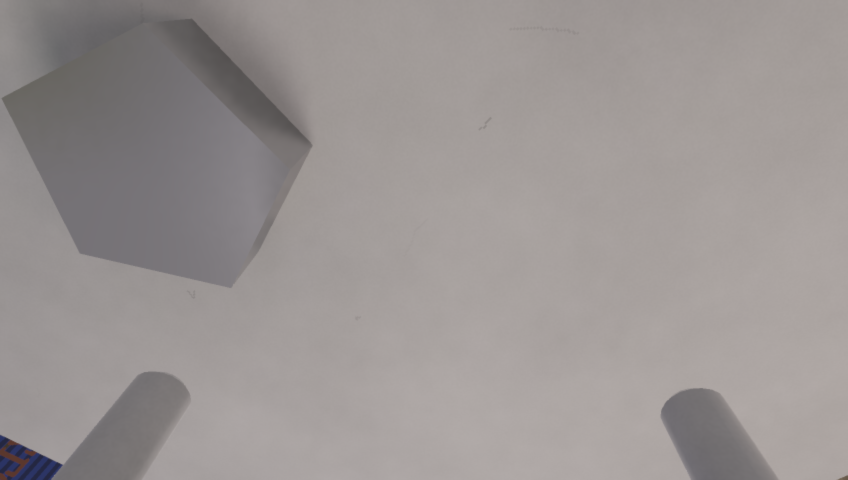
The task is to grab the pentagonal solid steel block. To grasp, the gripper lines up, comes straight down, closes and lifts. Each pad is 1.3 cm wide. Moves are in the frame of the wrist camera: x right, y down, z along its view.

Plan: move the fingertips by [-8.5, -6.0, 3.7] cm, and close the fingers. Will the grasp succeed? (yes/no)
yes

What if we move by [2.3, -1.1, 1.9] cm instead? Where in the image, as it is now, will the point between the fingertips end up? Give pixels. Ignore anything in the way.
[506, 331]

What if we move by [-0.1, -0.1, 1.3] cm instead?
[415, 374]
